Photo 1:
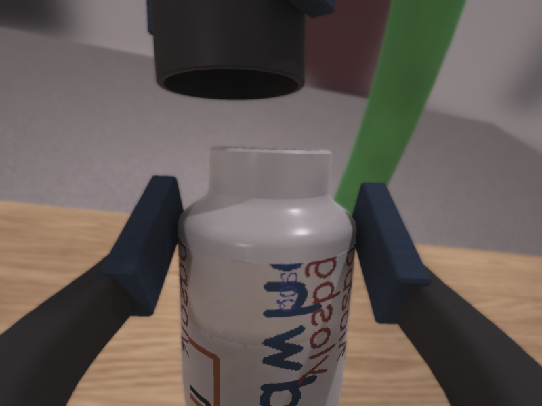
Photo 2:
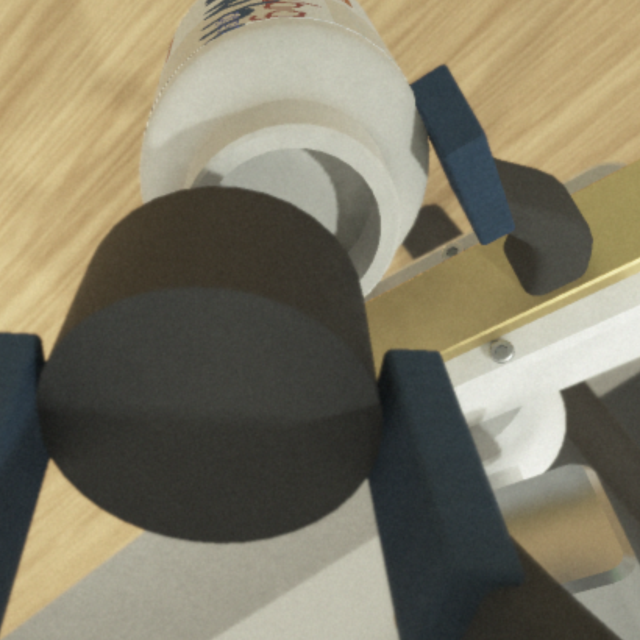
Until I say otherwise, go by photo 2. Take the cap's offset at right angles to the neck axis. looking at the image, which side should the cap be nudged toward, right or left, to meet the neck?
right
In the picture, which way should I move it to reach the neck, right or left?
right
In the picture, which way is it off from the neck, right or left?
left
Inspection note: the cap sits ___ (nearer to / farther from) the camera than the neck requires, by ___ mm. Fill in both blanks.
Farther from, 3 mm
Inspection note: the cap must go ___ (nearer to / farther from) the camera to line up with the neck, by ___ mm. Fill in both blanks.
Nearer to, 3 mm
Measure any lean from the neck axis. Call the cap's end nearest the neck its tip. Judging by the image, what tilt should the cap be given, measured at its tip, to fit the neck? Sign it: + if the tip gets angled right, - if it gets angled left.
-3°
